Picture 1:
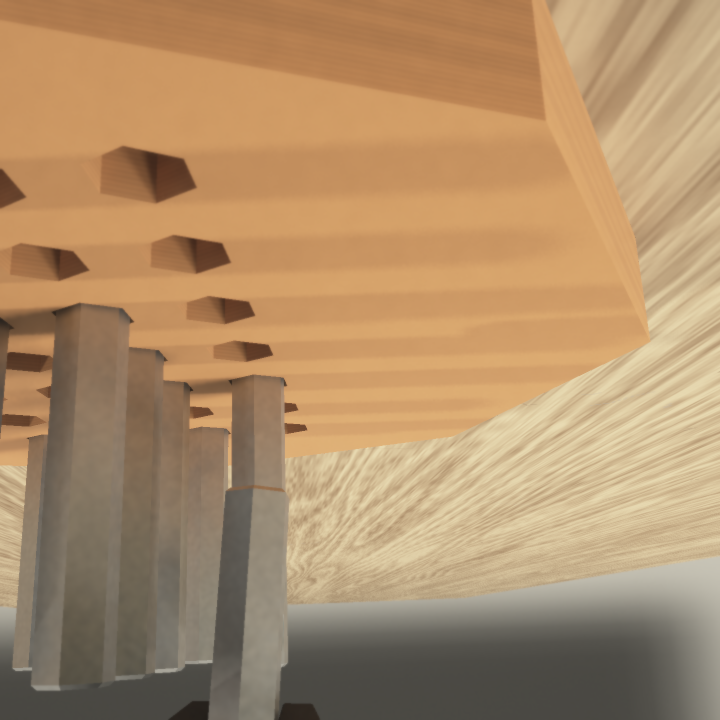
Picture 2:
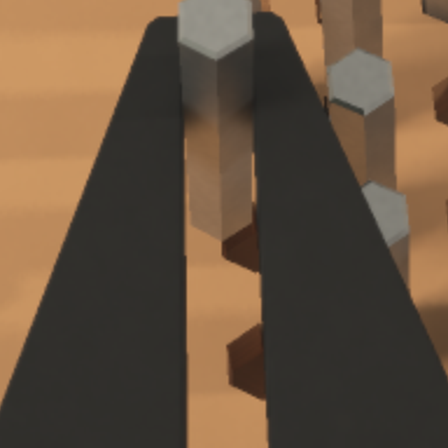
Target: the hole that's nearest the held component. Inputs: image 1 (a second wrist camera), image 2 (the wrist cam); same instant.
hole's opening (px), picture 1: [240, 351]
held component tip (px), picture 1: [258, 490]
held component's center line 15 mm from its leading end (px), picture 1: [246, 681]
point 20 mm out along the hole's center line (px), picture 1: [240, 576]
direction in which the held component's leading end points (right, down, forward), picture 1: [0.02, -0.94, 0.34]
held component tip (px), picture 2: [220, 207]
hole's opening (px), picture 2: [253, 236]
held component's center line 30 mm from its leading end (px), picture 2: [216, 48]
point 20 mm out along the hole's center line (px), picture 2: [238, 135]
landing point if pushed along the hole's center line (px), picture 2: [232, 271]
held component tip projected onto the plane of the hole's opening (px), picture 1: [257, 340]
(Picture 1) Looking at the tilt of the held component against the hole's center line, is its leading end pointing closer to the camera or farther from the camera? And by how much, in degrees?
farther, 2.2 degrees
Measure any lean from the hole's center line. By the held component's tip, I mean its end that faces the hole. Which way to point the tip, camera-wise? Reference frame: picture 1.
Toward the camera.
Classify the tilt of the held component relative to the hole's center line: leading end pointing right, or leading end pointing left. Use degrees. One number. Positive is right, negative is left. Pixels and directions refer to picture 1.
3.9
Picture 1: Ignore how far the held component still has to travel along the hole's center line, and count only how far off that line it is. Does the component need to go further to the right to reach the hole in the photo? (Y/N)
N
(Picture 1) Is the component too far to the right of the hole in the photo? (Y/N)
Y
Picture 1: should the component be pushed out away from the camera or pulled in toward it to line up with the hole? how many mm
pushed out away from the camera, 3 mm
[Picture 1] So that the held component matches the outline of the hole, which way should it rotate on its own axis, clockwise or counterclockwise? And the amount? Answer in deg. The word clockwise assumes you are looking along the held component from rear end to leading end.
counterclockwise, 1.1 degrees
